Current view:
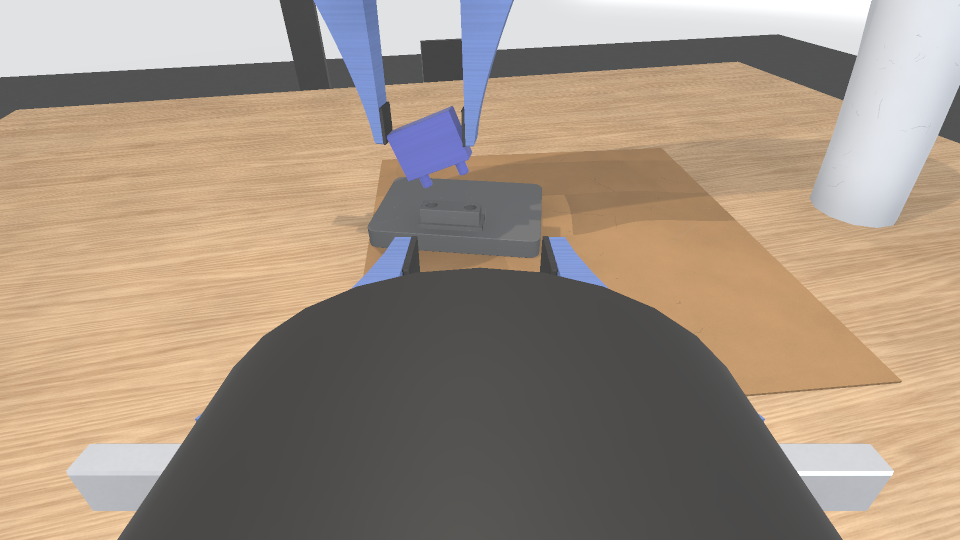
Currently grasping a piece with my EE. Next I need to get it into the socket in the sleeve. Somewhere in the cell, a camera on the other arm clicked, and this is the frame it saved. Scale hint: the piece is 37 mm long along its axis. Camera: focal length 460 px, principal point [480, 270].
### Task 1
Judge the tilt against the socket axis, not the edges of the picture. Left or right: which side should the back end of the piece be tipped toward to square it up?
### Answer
Right
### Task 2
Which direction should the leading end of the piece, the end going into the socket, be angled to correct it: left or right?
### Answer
left
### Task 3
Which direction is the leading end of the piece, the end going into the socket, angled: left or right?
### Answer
right
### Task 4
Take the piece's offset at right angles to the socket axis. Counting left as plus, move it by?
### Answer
-2.1 mm
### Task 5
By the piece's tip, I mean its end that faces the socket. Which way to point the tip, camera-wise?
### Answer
Away from the camera.
